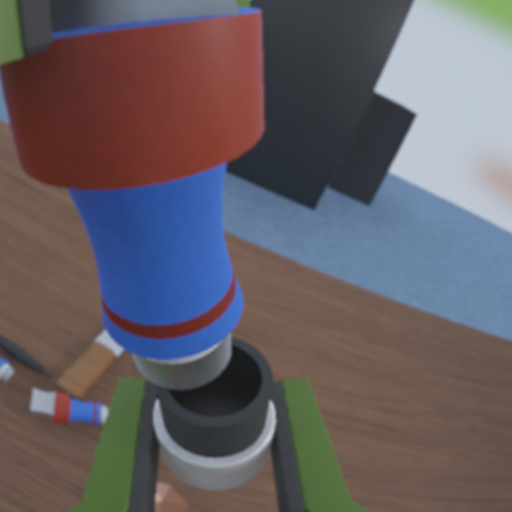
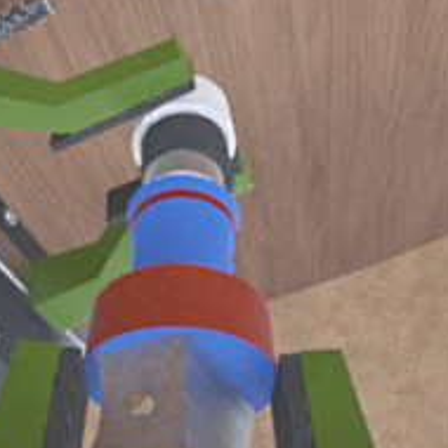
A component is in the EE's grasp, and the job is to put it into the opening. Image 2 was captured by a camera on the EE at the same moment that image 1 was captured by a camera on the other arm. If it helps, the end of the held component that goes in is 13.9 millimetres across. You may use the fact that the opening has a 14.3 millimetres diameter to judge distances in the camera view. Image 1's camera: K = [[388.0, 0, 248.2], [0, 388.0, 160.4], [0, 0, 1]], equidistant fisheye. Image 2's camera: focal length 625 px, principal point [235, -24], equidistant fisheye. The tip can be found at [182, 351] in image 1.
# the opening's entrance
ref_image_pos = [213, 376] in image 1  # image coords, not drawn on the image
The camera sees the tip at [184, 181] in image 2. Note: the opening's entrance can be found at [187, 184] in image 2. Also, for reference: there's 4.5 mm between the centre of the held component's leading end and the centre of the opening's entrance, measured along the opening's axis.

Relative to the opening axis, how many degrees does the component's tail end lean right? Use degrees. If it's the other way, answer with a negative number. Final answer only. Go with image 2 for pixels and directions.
-4
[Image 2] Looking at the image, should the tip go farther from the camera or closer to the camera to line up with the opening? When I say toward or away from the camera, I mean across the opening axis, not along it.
farther
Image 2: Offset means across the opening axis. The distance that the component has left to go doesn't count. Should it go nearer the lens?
No
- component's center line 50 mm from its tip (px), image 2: [179, 430]
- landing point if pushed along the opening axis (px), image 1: [184, 369]
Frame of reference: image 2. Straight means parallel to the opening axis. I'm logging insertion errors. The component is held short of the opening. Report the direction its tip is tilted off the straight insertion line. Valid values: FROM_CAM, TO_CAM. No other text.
FROM_CAM
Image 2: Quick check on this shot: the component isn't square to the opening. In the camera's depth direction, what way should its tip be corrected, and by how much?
Toward the camera, 4°
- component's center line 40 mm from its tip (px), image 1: [130, 57]
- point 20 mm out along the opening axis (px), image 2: [195, 262]
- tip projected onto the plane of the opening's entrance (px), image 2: [182, 165]
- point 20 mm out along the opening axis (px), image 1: [213, 275]
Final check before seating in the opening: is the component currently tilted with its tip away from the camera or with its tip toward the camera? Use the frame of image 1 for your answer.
It is tilted with its tip 2° away from the camera.
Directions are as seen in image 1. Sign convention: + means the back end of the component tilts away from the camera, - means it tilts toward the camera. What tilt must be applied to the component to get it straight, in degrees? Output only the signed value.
+2
